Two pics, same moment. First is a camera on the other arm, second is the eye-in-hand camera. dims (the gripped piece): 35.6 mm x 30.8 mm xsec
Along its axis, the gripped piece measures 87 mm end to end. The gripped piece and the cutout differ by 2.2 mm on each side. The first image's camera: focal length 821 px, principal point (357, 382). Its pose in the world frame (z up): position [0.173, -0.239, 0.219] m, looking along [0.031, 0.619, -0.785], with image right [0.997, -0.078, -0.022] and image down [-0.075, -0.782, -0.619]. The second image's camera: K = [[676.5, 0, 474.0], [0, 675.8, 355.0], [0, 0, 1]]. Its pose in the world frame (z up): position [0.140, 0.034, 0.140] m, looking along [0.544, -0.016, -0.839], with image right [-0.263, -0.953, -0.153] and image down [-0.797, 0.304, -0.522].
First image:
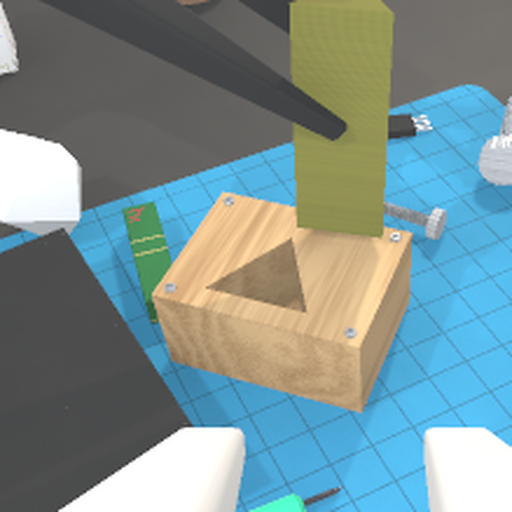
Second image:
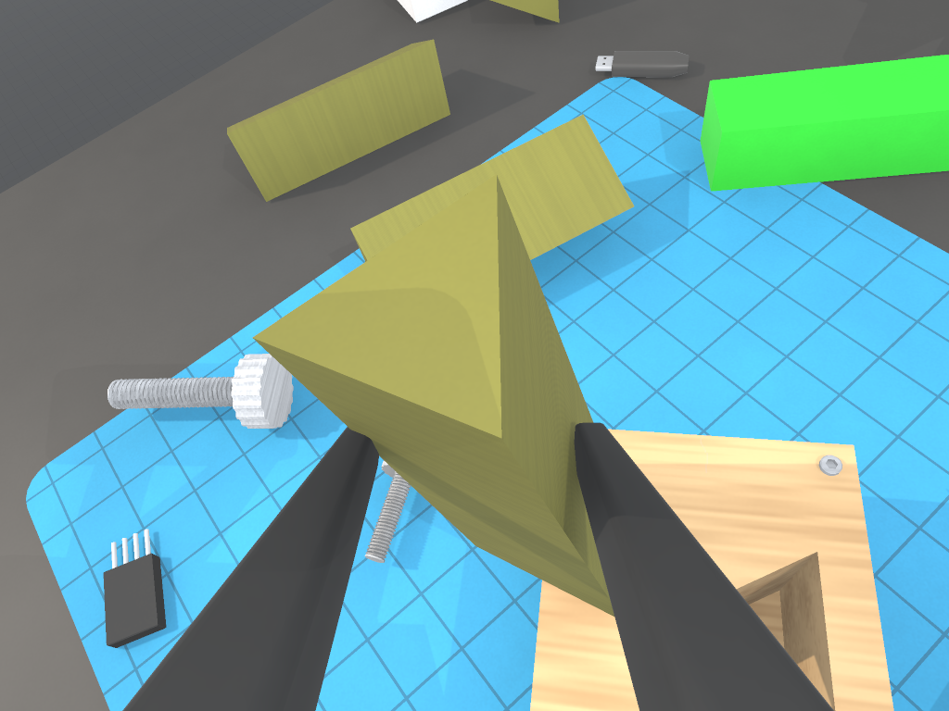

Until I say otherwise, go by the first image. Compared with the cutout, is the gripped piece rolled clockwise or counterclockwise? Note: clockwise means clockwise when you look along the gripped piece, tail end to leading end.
Counterclockwise
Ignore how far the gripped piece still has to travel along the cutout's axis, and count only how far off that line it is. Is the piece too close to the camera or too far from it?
Too far
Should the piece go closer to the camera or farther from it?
Closer
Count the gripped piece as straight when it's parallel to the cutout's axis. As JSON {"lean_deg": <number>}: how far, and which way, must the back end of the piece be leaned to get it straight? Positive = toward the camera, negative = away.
{"lean_deg": 9}
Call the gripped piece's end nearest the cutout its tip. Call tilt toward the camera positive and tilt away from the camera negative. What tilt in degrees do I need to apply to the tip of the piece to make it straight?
-9°
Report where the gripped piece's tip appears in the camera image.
(344, 219)
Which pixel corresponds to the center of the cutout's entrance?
(267, 278)
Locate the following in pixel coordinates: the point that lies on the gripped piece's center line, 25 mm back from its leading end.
(345, 164)
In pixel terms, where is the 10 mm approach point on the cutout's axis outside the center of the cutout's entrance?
(265, 259)
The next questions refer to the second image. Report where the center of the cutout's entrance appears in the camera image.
(760, 656)
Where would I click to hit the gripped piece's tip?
(566, 537)
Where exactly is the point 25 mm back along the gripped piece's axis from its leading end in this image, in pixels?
(539, 497)
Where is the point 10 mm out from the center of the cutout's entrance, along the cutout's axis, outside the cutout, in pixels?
(771, 648)
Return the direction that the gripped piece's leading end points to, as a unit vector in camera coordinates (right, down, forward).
[0.31, 0.51, 0.80]
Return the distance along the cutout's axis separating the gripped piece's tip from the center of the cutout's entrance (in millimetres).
3.5
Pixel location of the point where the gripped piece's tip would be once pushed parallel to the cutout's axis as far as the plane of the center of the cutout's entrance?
(567, 542)
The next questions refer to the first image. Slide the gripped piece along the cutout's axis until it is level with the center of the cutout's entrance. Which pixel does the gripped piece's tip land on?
(344, 226)
